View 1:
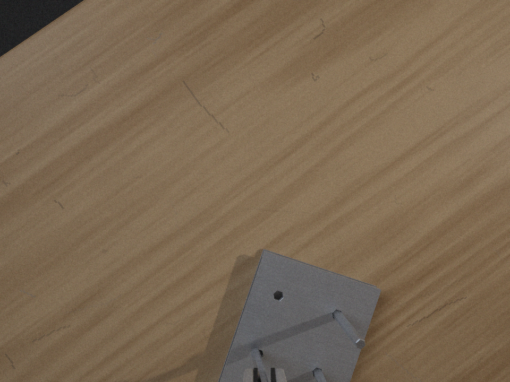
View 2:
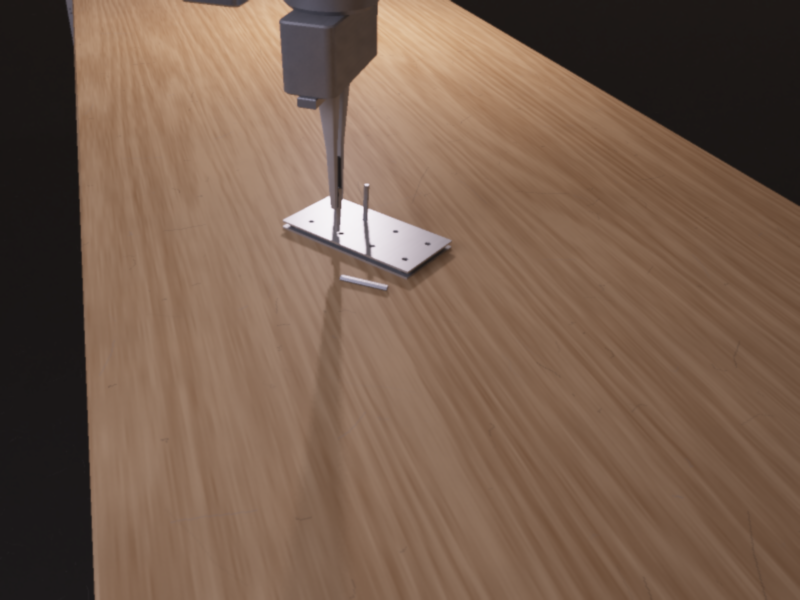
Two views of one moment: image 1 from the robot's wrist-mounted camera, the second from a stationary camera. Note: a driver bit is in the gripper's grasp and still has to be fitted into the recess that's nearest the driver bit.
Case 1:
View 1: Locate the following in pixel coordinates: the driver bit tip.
(255, 352)
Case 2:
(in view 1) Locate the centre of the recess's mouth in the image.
(258, 354)
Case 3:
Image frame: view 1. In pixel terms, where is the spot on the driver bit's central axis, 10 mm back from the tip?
(258, 364)
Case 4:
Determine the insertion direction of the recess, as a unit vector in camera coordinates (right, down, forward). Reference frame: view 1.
[-0.07, -0.02, 1.00]
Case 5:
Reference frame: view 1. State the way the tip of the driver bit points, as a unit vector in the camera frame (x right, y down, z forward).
[-0.13, -0.04, 0.99]
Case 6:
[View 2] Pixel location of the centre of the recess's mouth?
(341, 233)
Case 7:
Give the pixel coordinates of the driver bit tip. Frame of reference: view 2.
(337, 231)
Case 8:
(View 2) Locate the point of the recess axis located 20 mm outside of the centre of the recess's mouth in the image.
(341, 207)
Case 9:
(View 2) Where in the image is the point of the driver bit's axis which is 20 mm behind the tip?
(339, 204)
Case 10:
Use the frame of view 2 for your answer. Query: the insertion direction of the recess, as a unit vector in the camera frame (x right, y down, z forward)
[-0.06, 0.83, 0.55]
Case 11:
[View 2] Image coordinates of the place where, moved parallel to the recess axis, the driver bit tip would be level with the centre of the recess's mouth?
(337, 233)
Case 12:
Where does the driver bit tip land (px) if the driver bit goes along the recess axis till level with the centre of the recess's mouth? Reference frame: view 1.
(254, 349)
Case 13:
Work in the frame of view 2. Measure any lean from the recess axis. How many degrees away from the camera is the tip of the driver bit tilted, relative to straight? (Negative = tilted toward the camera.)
-3°
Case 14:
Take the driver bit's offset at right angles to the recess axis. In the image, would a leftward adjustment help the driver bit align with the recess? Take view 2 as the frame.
No
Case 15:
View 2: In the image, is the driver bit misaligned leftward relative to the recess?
Yes
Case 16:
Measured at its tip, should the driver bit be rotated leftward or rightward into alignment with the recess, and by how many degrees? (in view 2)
Rightward, 2°
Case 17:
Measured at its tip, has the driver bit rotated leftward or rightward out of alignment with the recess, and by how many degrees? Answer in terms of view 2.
Leftward, 2°
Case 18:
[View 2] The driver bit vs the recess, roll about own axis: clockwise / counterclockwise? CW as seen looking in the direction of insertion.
counterclockwise
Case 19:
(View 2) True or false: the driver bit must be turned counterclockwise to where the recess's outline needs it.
False
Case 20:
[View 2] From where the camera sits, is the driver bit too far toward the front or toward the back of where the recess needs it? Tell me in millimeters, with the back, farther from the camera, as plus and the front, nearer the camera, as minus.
-0.7 mm
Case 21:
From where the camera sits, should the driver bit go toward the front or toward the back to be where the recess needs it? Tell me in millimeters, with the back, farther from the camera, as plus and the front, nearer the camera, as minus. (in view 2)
+0.7 mm
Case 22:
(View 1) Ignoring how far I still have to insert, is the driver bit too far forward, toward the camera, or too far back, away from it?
It's too far forward.
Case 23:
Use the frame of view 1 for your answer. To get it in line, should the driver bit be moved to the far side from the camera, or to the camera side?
To the far side from the camera, 2.4 mm.
